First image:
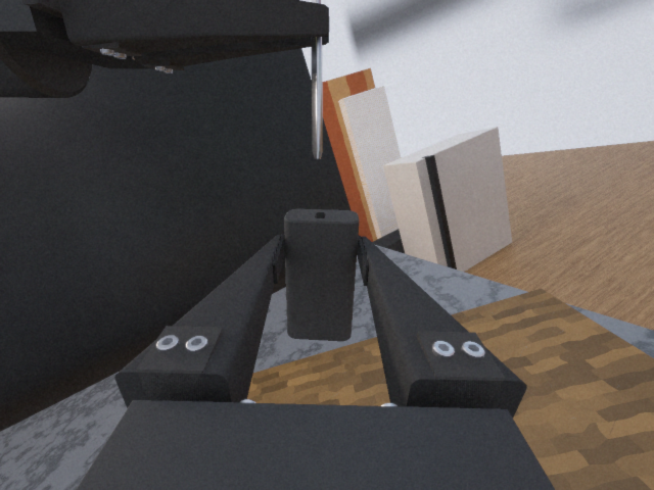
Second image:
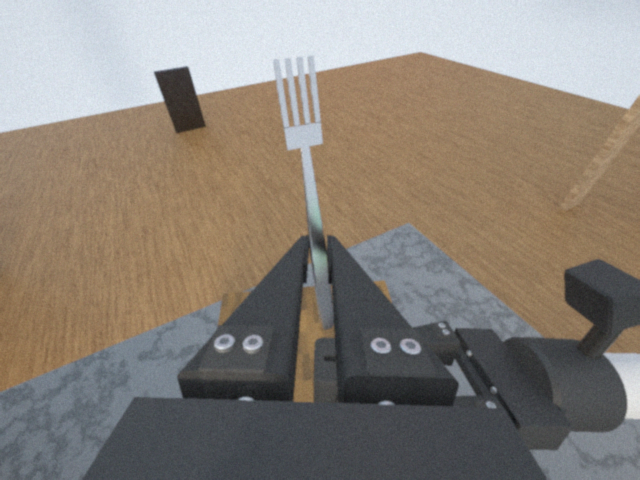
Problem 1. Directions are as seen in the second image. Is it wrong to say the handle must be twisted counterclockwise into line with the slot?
Yes
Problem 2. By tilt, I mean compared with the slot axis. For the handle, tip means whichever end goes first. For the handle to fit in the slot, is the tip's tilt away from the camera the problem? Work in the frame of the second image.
Yes
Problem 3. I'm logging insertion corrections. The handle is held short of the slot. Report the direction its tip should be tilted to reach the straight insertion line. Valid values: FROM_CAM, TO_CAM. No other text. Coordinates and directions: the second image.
TO_CAM
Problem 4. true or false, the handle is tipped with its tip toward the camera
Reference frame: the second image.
false
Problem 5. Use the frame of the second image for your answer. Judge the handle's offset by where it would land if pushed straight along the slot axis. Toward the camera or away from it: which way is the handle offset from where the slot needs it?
Toward
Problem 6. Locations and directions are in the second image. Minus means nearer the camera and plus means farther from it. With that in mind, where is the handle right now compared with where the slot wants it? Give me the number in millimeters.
-3 mm
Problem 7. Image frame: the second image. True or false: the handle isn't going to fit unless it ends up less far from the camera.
False
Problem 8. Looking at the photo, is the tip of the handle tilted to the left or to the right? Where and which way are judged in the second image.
To the right.
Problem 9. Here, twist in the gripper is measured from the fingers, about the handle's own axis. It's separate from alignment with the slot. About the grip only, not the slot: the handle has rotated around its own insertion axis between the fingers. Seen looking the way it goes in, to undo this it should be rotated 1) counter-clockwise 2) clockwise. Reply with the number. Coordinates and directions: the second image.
2
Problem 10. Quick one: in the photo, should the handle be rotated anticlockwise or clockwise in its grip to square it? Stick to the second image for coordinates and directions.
It should be rotated clockwise in its grip.
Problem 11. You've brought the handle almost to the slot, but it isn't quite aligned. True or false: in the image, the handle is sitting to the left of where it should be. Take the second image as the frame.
True
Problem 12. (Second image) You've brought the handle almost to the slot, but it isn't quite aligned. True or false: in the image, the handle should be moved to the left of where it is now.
False
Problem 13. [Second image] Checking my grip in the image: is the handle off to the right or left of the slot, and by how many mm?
Left, 4 mm
